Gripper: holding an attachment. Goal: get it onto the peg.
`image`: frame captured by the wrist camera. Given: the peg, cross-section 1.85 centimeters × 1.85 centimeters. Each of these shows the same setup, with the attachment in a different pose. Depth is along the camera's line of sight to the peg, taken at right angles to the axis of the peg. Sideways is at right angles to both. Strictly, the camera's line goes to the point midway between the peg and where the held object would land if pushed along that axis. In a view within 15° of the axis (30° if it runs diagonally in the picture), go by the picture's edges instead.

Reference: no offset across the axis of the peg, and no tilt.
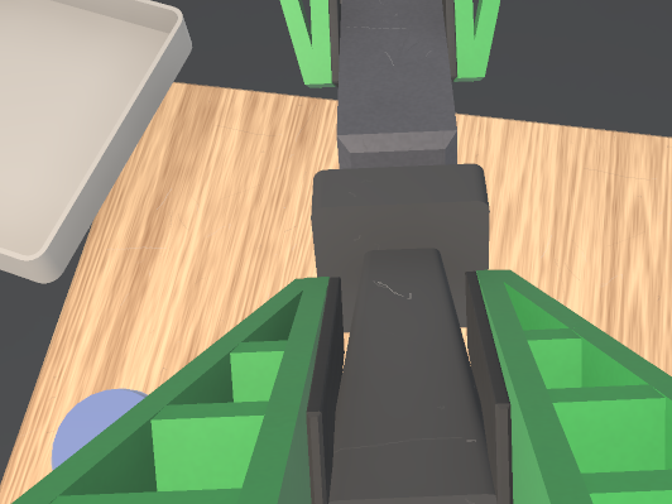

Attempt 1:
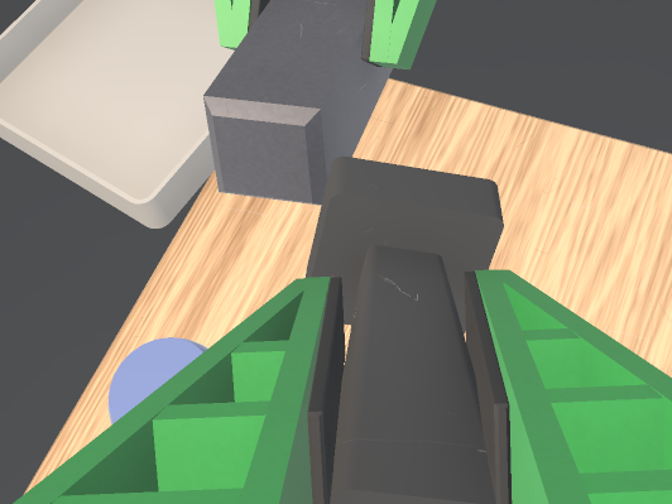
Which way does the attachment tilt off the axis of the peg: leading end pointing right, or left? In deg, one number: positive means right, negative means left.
-14.1
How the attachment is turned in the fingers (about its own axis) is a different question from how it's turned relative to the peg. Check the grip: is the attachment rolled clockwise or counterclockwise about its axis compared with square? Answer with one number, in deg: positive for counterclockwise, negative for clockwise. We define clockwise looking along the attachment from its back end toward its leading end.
-14.5
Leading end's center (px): [399, 230]
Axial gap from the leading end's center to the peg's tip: 3.7 mm

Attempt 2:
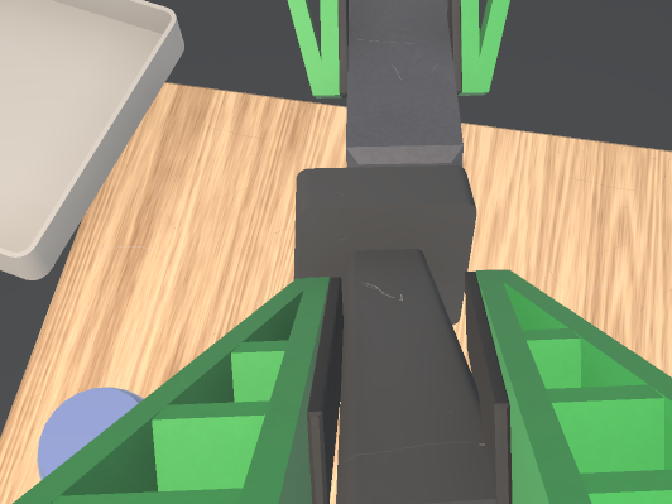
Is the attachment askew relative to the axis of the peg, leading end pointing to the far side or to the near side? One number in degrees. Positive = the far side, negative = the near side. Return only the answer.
-1.7
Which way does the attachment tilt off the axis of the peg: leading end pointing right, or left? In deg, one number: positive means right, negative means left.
-5.6
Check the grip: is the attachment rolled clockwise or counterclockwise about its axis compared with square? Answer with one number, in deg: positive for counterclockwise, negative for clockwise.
-6.2
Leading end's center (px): [377, 229]
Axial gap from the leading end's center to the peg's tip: 12.4 mm

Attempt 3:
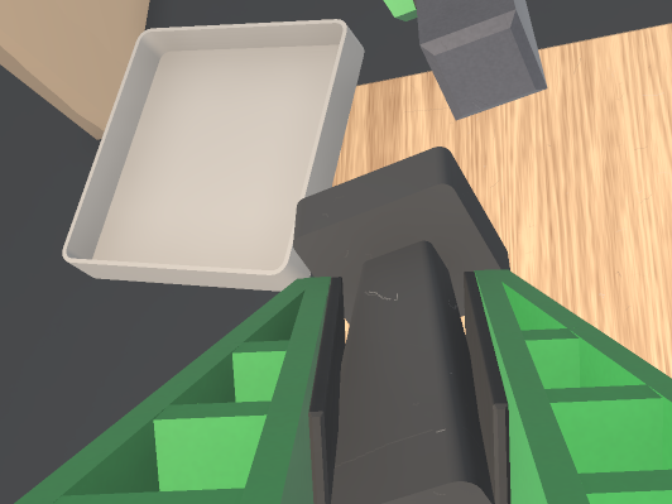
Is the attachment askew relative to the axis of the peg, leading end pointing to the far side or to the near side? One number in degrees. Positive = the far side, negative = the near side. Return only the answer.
-0.2
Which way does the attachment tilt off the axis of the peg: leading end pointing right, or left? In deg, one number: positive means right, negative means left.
+0.6
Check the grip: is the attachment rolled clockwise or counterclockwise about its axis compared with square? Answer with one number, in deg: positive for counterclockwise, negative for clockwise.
+23.8
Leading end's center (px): [404, 229]
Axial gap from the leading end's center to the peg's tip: 43.8 mm

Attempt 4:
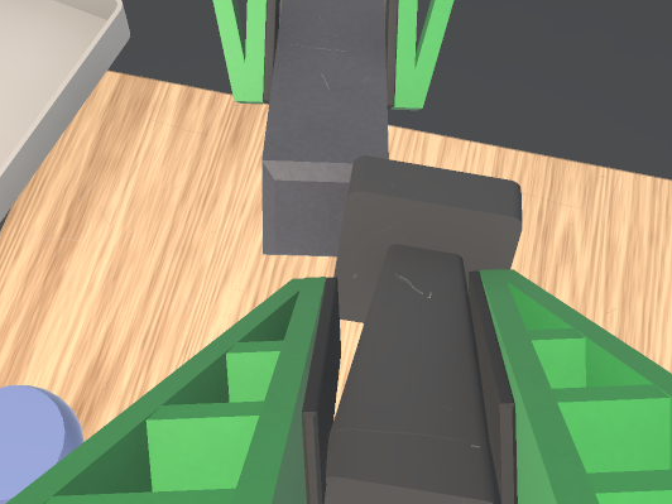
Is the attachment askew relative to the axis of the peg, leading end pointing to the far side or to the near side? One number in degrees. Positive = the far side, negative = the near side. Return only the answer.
+1.6
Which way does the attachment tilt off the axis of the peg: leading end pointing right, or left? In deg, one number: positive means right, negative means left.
+5.7
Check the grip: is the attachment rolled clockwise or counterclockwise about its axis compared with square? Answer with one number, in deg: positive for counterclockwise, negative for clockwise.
-10.9
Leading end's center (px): [425, 231]
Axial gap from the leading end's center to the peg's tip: 1.5 mm

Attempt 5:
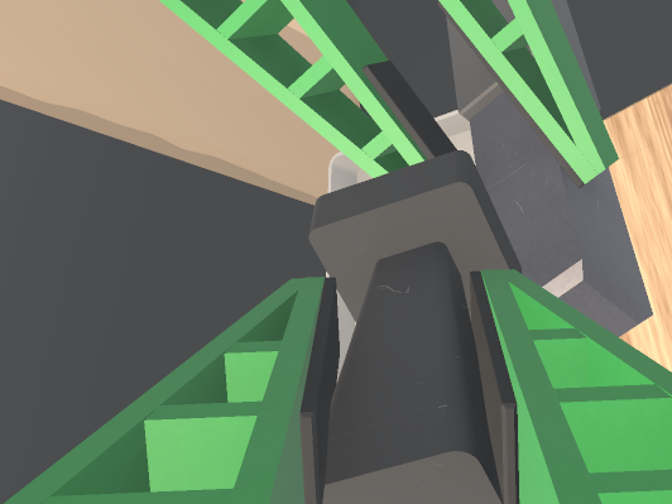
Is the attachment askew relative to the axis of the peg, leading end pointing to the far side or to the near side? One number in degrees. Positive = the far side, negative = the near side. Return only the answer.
+6.0
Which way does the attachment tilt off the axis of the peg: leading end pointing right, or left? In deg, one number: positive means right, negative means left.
+3.1
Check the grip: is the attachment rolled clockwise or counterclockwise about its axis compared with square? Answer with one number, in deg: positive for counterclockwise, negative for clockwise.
+21.0
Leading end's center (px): [420, 236]
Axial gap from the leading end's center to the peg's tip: 2.8 mm
